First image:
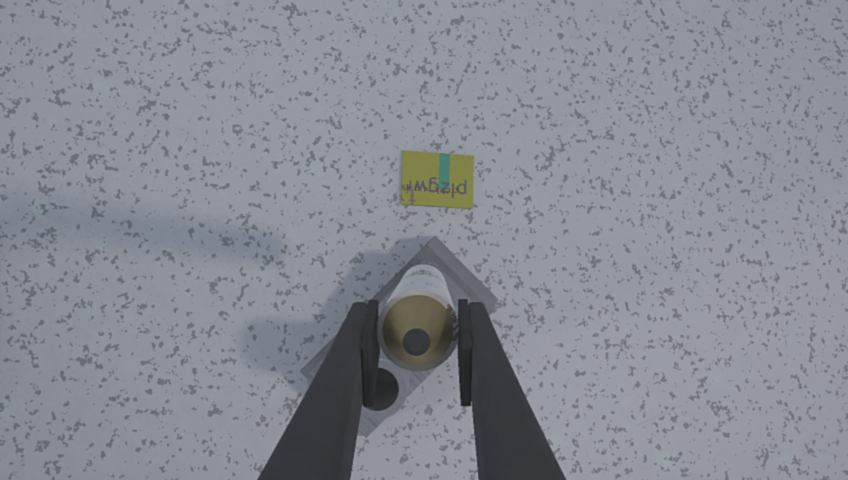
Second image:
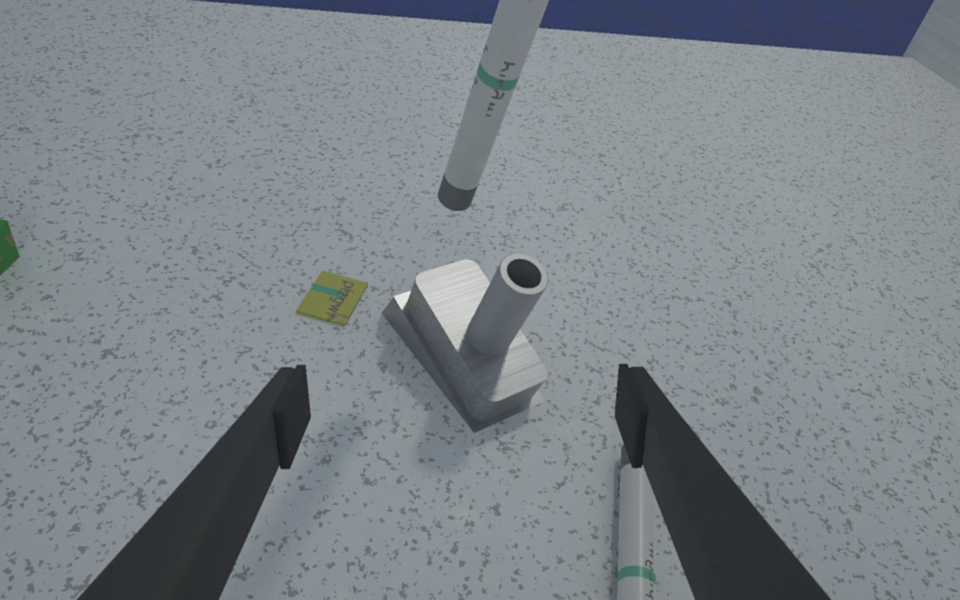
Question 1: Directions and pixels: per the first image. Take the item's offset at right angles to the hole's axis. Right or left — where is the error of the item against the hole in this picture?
Right

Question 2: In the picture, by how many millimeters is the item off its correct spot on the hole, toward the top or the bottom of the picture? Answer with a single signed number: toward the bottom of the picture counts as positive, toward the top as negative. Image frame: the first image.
-34.6 mm
